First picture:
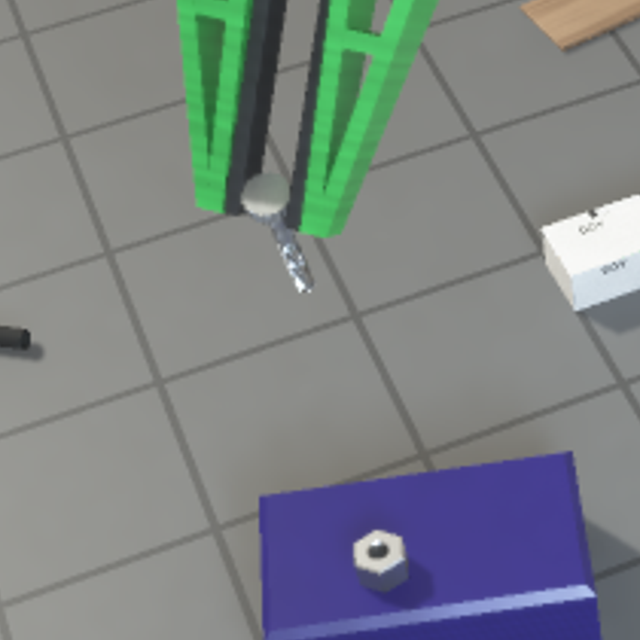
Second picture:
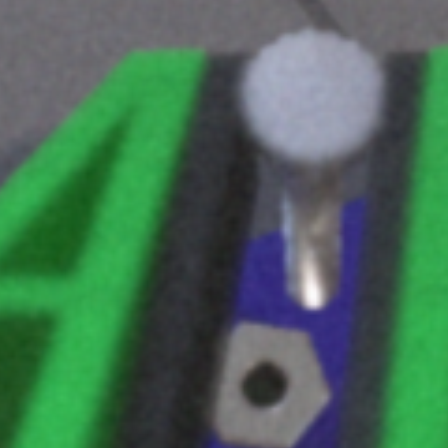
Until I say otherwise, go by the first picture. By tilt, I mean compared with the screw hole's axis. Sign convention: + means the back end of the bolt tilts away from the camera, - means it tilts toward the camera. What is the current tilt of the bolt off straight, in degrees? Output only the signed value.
-15
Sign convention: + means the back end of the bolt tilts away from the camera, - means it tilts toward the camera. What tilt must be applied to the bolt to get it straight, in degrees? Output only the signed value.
+15
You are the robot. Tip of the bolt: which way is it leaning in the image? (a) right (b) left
a
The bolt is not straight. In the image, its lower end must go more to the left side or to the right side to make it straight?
left
